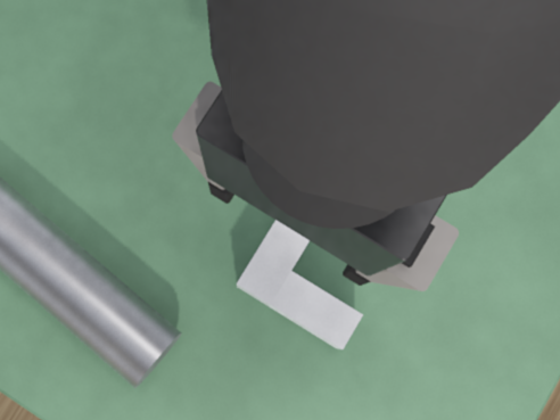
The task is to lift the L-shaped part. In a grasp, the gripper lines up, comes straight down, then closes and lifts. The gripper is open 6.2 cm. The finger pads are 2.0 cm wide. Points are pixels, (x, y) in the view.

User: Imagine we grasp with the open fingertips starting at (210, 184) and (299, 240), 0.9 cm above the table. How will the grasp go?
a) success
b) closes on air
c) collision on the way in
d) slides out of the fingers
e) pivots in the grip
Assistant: c
